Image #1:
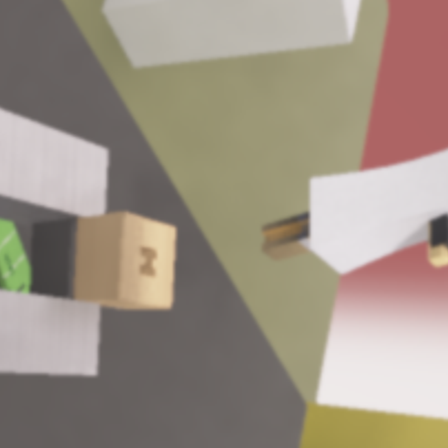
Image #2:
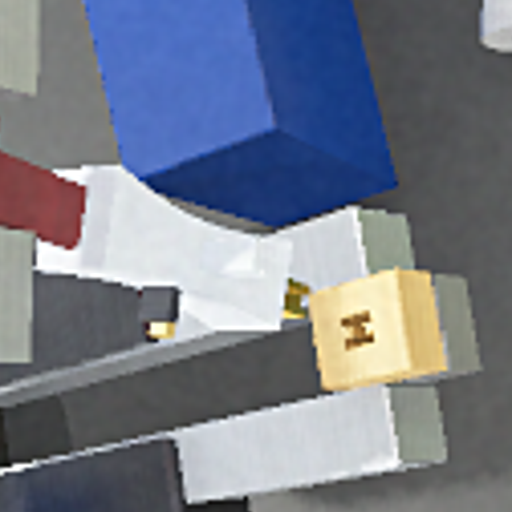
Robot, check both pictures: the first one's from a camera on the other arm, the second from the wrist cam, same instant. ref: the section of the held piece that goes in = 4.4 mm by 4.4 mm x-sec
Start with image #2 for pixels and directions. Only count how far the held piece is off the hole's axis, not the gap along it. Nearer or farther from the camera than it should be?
nearer
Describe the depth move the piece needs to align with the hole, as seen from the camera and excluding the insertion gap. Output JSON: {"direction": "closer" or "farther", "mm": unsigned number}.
{"direction": "farther", "mm": 2.6}
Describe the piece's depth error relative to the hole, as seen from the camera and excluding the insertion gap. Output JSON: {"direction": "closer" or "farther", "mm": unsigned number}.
{"direction": "closer", "mm": 2.6}
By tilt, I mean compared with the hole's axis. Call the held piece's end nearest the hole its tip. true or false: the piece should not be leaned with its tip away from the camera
false
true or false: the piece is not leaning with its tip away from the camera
true
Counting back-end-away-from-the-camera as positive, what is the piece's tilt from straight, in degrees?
3 degrees
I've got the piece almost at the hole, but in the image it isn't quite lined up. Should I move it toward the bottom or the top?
bottom
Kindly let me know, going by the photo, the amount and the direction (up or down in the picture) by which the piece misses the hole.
Up, 3.2 mm
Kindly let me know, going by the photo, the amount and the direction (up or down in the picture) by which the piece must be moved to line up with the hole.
Down, 3.2 mm
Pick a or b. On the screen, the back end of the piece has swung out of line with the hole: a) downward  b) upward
b
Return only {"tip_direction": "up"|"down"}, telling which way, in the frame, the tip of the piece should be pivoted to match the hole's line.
{"tip_direction": "up"}
